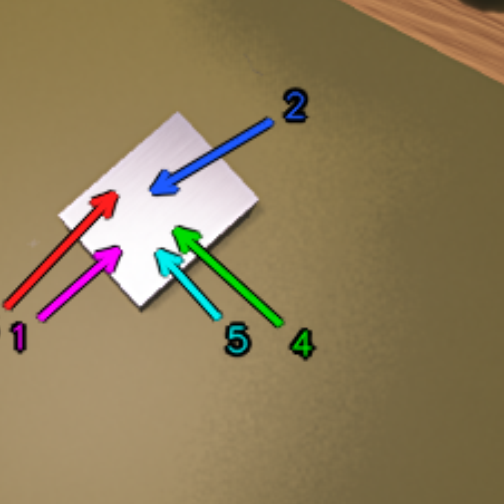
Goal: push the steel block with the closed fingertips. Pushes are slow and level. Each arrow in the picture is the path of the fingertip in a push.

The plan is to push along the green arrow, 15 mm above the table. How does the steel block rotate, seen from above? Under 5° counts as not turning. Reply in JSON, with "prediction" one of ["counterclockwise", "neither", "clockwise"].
{"prediction": "neither"}
